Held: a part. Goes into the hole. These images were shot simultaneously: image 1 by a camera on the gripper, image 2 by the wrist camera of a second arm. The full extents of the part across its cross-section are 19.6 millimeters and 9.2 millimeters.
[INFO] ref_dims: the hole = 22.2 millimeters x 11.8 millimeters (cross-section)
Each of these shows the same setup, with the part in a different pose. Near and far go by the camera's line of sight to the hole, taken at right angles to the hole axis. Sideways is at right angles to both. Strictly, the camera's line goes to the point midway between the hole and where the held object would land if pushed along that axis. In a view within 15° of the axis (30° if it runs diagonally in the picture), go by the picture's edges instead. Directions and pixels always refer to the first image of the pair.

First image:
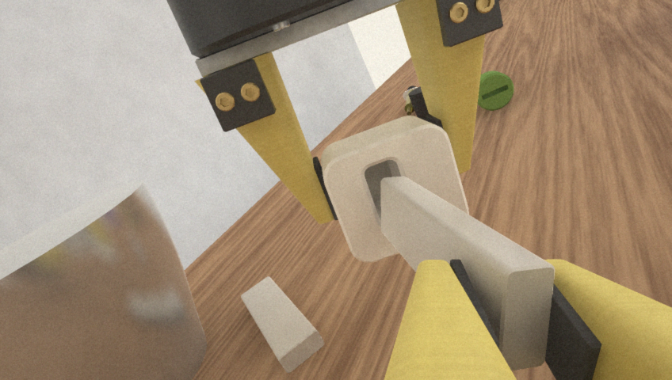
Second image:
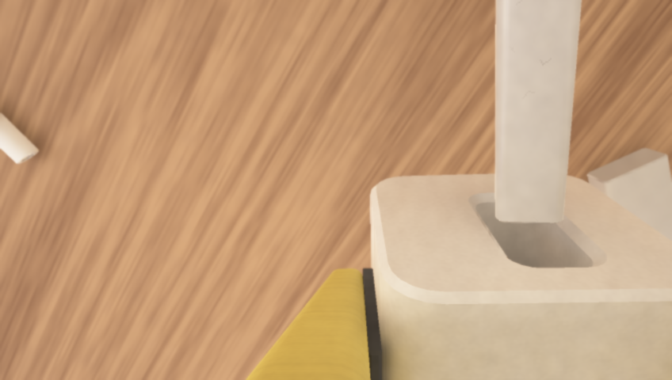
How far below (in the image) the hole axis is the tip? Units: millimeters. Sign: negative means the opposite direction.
2.8
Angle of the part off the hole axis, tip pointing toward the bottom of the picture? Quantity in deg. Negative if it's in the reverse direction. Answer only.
2
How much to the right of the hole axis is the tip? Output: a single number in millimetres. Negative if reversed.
0.9
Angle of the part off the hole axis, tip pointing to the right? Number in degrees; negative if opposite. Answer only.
-6

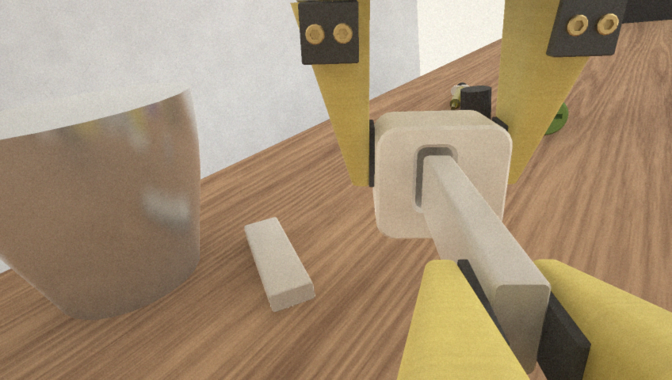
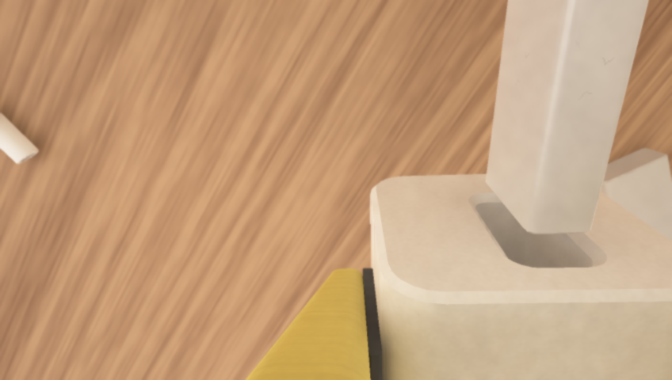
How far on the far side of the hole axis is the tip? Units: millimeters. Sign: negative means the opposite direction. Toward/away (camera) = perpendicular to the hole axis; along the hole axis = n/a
0.0
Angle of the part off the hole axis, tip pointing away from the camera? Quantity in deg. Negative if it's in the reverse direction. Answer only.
0
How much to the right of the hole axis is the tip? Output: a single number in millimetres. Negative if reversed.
0.0
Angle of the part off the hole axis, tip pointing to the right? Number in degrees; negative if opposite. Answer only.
0

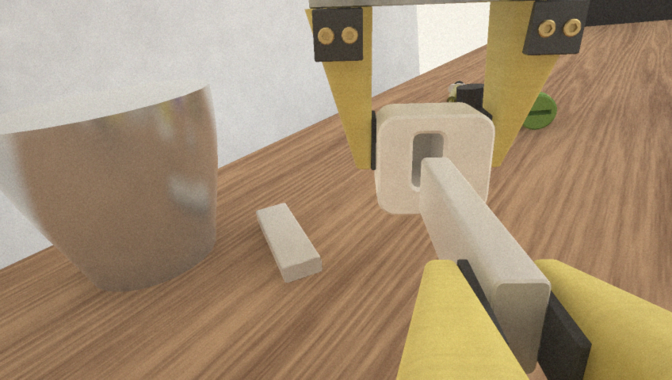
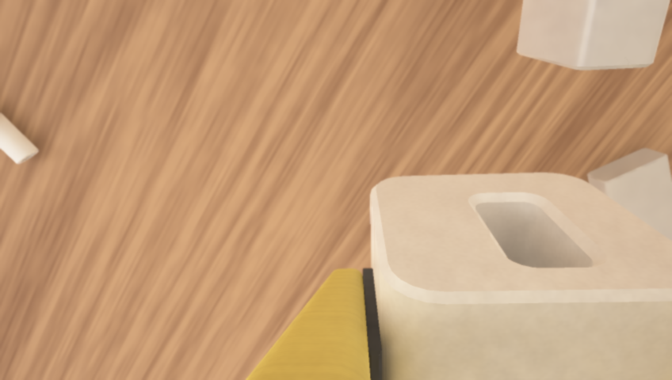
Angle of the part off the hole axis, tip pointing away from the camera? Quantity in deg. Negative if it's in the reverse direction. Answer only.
0
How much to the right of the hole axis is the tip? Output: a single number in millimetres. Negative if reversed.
-2.0
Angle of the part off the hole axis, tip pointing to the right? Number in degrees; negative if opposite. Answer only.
-1
